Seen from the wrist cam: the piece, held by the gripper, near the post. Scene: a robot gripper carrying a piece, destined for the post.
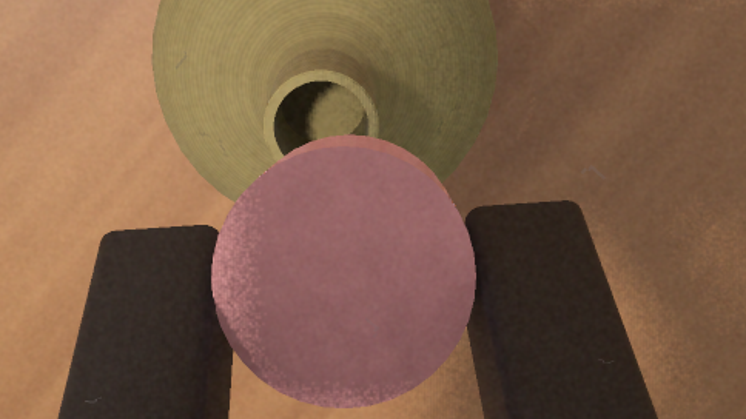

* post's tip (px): (321, 127)
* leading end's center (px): (350, 244)
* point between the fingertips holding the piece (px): (347, 273)
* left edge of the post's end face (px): (263, 128)
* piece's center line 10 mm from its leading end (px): (346, 263)
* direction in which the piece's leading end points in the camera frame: [-0.04, -0.06, 1.00]
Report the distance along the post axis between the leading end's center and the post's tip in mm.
Hard to tell when looking along the axis: probably 25 to 39 mm. A side view would help.
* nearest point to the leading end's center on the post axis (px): (314, 217)
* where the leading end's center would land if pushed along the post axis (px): (348, 148)
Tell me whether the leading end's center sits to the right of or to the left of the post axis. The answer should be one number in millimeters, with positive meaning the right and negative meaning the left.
2.7
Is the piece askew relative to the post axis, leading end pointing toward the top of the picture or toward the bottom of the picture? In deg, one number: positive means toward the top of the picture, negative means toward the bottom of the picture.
-9
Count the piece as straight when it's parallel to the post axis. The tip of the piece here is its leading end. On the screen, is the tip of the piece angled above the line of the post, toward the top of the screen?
No
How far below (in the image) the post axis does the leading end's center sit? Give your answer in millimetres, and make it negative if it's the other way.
2.2
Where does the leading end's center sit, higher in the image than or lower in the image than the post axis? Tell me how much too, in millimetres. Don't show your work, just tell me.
2.2 mm lower
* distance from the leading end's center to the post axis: 3.5 mm
